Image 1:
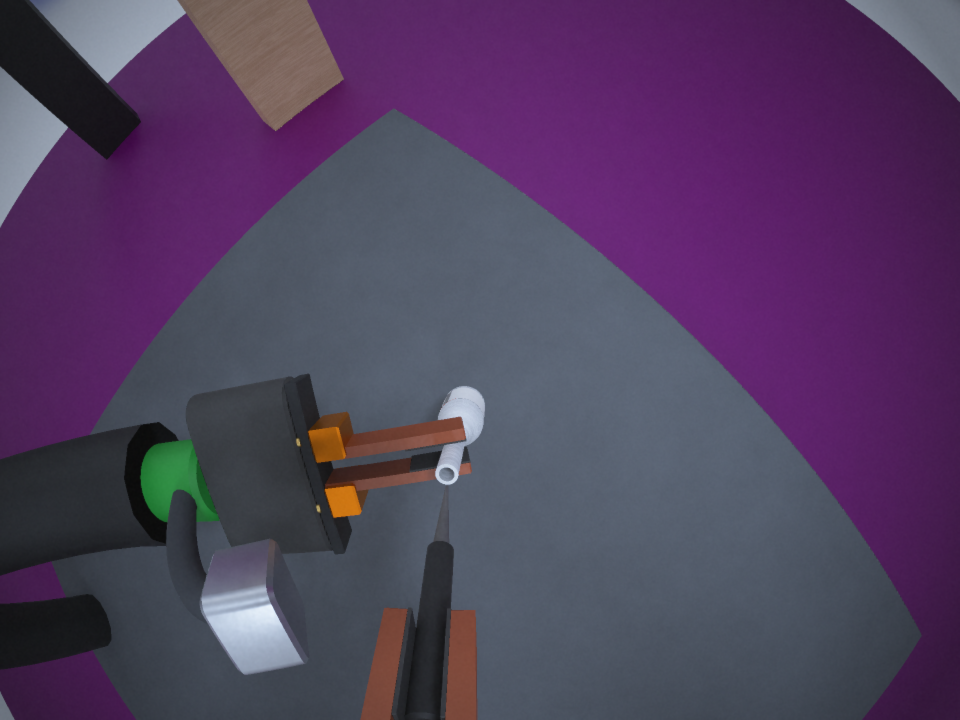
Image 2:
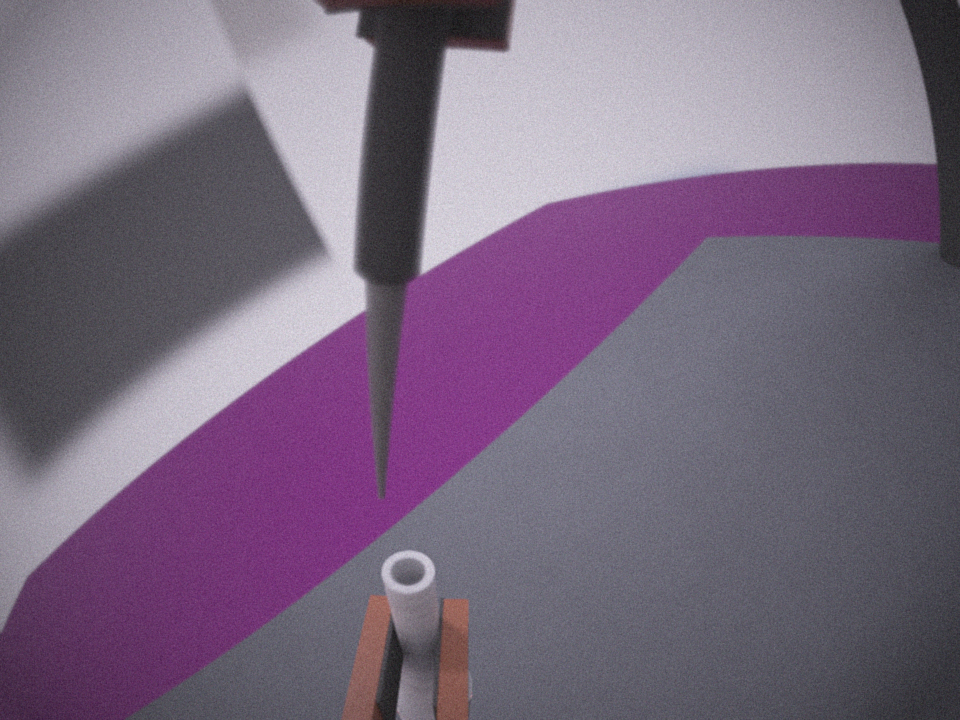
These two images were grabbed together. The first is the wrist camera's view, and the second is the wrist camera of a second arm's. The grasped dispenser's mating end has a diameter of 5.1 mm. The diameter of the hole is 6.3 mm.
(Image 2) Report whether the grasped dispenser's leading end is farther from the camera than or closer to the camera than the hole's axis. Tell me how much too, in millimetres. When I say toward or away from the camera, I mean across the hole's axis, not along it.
Farther, 3.2 mm

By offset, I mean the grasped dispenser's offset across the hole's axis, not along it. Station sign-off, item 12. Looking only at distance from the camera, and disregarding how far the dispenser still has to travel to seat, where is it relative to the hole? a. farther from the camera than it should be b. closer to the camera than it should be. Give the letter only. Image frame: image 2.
a

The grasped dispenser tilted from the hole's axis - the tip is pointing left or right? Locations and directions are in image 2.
Left

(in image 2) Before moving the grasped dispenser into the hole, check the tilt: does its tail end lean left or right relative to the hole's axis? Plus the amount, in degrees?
Right, 6.2°

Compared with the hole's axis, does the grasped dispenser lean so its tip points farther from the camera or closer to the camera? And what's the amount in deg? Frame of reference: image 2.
Closer, 0.8°

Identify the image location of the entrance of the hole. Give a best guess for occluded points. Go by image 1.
[446, 474]

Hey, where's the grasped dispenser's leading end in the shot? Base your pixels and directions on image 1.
[446, 486]

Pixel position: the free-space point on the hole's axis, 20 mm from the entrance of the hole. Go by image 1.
[440, 499]

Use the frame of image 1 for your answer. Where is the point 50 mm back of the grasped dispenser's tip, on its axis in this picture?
[436, 589]

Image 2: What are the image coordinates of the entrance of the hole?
[408, 571]

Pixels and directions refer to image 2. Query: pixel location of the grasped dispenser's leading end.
[381, 497]

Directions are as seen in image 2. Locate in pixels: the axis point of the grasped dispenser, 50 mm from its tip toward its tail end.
[399, 134]

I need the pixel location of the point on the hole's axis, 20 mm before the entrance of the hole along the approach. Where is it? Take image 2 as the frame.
[396, 492]

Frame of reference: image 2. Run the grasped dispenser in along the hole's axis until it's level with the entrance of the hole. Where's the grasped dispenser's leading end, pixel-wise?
[392, 558]

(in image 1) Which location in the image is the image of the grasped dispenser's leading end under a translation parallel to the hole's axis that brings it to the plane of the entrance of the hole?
[451, 467]
